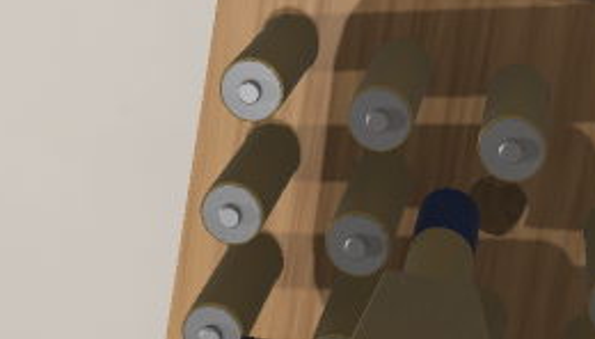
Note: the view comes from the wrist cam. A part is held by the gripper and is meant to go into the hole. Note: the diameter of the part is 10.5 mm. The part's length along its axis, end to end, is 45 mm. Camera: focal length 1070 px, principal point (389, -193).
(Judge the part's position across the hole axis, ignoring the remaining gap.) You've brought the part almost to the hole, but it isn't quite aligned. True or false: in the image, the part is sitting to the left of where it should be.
True
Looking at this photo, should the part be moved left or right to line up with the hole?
It should be moved right.
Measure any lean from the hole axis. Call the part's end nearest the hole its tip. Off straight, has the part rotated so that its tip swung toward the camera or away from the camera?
Toward the camera
